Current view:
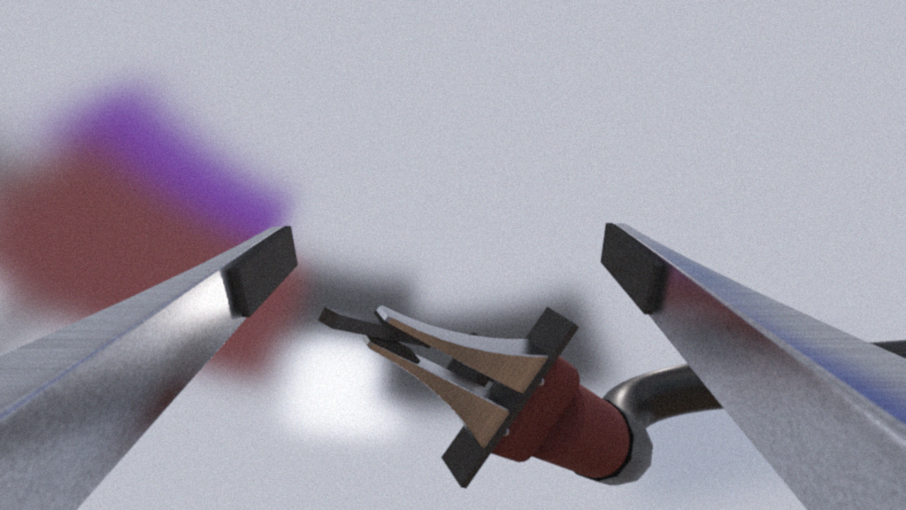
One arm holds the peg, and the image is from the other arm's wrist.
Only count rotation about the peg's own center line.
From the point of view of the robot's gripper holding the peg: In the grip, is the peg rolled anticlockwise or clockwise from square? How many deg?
12° clockwise
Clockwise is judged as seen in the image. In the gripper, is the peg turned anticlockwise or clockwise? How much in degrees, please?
12° anticlockwise
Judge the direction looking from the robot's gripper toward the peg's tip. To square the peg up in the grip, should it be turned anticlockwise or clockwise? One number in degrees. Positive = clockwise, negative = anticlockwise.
-12
